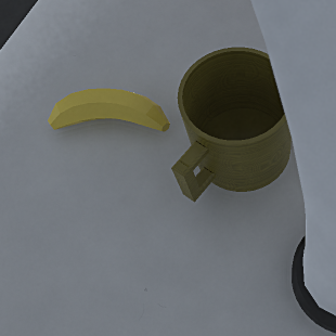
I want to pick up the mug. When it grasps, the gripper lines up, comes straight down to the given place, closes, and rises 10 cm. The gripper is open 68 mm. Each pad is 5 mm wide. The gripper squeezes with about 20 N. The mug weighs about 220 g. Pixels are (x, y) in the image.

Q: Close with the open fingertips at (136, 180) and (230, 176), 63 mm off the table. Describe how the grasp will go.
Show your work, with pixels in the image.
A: Way in: clear.
The fingers overlap it by 7 mm from their tips.
They only catch its edge, so the first finger pushes it aside.
Answer: A finger catches its edge, and pushes it aside.
